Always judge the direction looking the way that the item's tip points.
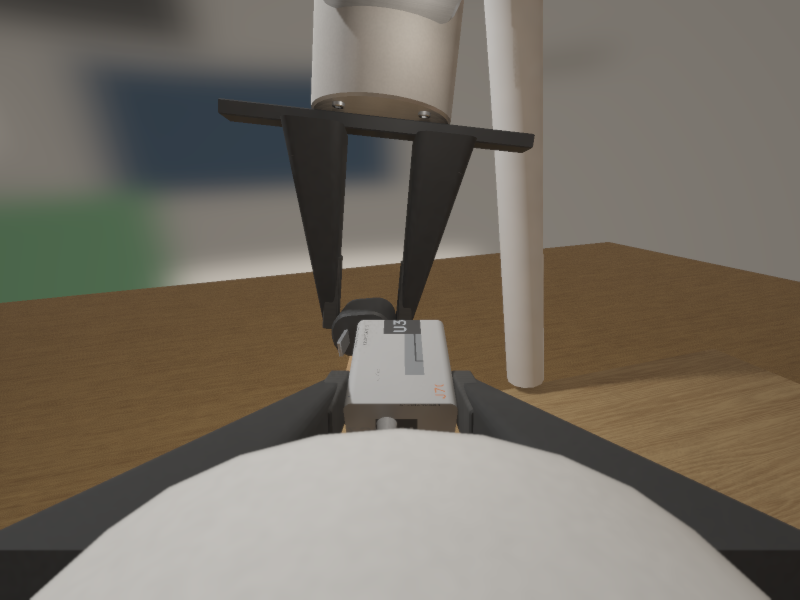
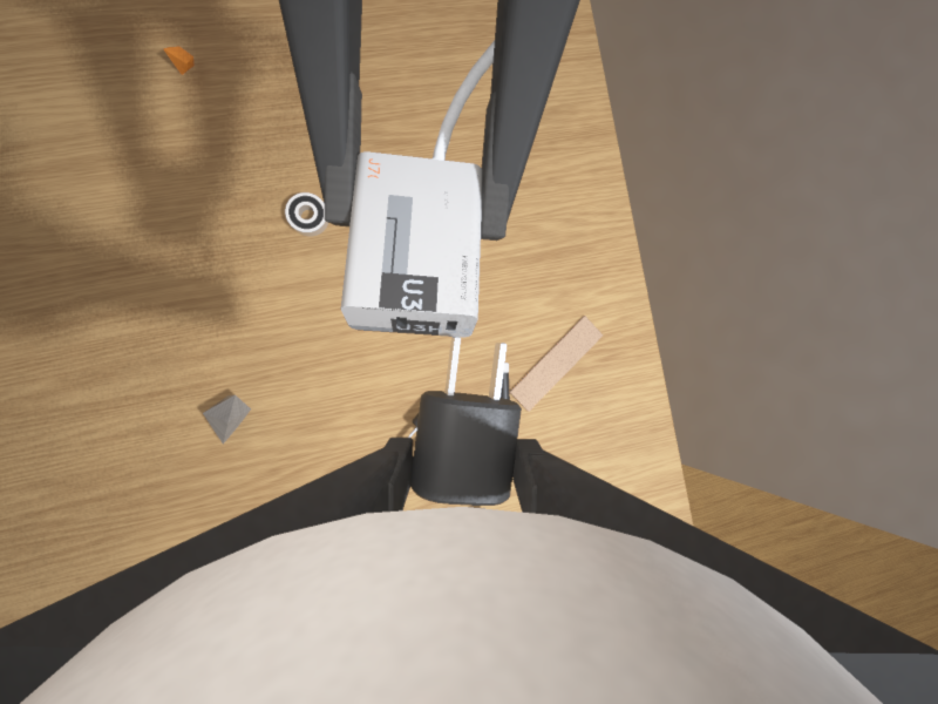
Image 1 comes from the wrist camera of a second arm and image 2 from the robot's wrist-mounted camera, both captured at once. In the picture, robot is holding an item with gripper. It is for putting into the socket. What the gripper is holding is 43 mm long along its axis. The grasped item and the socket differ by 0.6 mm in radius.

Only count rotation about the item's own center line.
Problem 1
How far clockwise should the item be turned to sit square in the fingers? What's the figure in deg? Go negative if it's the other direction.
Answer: -11
